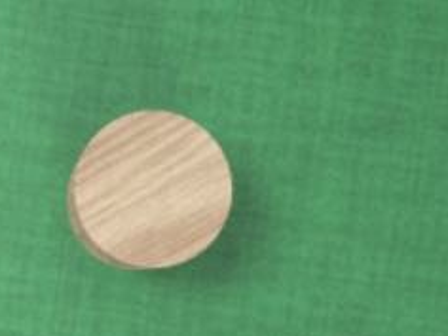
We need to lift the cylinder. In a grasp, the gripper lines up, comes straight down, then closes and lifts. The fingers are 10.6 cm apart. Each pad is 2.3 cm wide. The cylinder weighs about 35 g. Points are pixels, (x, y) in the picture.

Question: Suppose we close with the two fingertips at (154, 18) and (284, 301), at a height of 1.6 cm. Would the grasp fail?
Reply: Yes
